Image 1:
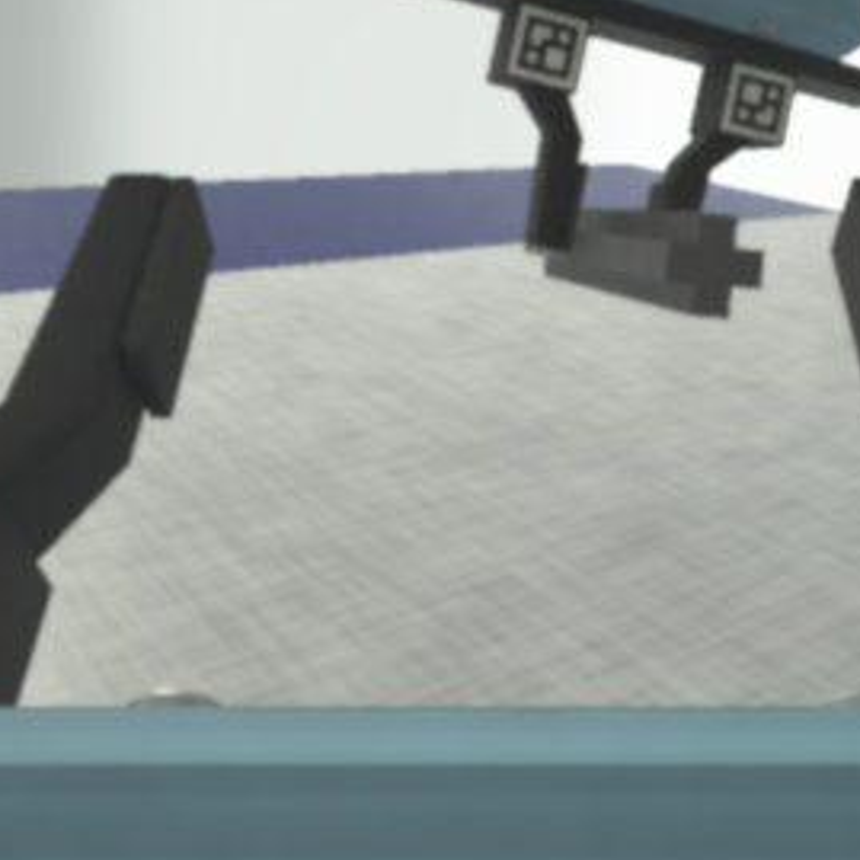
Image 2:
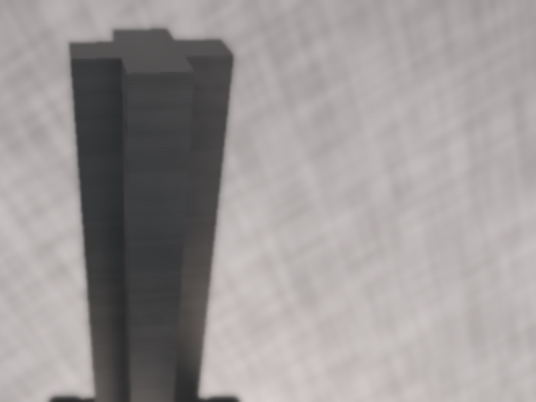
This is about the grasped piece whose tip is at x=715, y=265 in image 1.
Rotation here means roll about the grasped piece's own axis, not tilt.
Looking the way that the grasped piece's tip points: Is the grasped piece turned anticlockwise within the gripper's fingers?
no
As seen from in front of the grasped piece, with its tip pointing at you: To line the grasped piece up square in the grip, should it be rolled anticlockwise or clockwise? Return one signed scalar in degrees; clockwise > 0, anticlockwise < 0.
7
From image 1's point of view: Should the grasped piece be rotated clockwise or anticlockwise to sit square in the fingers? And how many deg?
clockwise, 7°
